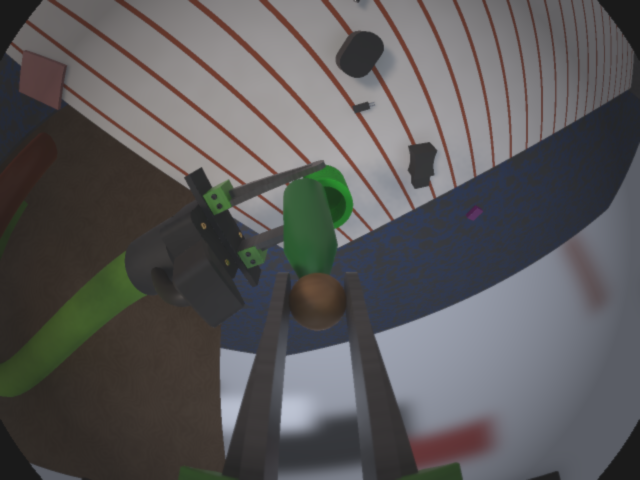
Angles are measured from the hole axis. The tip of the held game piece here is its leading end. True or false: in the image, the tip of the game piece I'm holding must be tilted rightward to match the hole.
True

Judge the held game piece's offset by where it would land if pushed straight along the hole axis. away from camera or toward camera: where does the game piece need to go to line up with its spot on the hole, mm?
away from camera, 9 mm

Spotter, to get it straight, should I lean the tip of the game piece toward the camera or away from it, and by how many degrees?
Away from the camera, 16°

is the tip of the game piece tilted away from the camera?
no

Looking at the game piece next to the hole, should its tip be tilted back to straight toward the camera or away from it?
Its tip should be tilted back away from the camera.

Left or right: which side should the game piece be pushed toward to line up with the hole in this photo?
right

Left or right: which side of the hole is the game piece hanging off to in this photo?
left

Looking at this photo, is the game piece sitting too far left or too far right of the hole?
It's sitting too far left.
